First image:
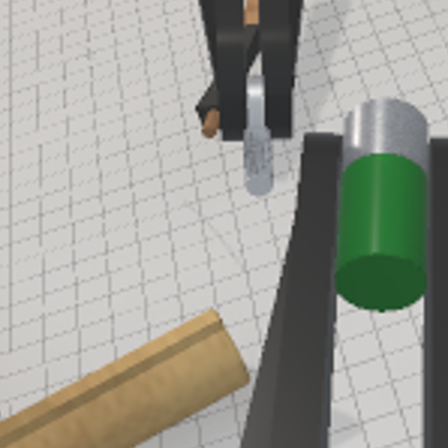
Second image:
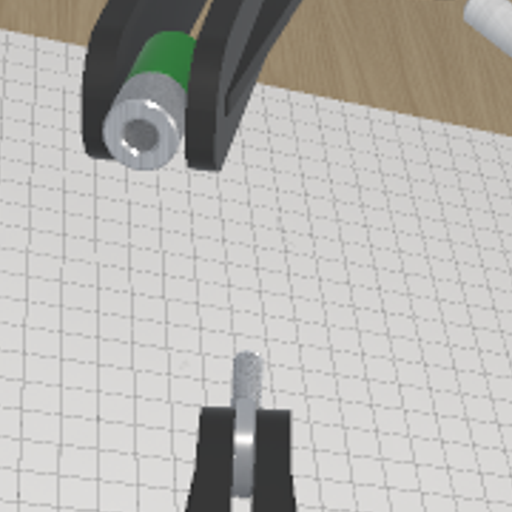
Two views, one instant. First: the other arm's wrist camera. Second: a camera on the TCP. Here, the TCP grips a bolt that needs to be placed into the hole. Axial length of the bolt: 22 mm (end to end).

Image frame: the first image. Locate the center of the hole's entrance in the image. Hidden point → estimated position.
[386, 126]
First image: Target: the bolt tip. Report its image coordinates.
[259, 186]
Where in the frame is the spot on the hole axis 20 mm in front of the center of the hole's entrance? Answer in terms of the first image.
[390, 16]
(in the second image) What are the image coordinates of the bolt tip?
[248, 360]
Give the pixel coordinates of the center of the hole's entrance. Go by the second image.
[140, 137]
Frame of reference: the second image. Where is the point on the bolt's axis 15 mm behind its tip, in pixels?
[244, 443]
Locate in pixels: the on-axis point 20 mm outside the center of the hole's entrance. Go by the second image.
[105, 210]
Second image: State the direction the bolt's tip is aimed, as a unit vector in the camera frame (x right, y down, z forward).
[0.04, -0.72, 0.70]
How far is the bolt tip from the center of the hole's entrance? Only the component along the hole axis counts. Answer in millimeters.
12.0 mm
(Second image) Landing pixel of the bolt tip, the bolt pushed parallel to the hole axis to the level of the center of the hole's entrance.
[260, 311]
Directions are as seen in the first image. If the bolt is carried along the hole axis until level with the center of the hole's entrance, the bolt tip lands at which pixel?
[251, 253]
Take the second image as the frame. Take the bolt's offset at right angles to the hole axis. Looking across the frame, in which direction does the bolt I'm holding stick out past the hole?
To the right.
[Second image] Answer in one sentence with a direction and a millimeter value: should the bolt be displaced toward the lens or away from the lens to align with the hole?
It should be displaced 19.1 mm toward the lens.
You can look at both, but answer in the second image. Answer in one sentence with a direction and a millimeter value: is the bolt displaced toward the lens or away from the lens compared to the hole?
It is displaced 19.1 mm away from the lens.
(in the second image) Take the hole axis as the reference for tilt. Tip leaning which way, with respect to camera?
Toward the camera.
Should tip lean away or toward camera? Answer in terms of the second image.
away
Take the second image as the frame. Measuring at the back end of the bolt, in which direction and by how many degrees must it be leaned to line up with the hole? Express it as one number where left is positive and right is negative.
+9°
